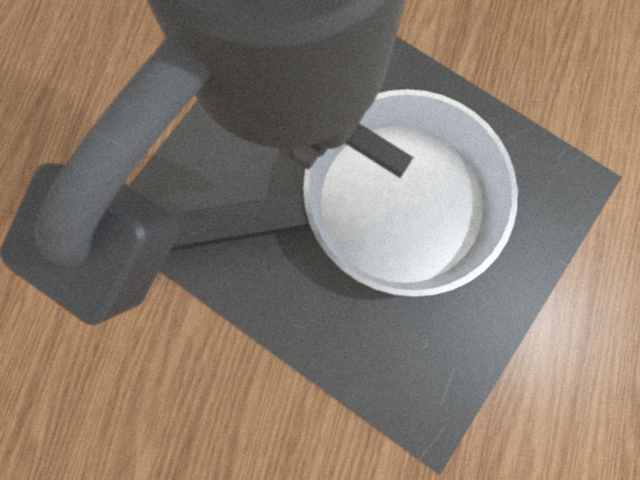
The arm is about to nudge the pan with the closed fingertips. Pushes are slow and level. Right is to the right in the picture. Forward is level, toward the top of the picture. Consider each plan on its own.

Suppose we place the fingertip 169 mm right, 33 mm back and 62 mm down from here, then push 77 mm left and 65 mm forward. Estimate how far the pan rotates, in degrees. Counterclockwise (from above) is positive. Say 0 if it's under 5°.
36

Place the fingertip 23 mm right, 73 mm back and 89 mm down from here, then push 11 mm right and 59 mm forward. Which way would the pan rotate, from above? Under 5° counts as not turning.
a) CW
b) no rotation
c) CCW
a

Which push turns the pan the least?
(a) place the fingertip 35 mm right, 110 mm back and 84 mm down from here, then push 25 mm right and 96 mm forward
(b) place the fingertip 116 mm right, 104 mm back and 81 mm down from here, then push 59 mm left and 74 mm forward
(a)

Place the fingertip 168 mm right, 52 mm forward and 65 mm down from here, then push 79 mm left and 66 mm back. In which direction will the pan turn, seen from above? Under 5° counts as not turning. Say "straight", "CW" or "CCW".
CW
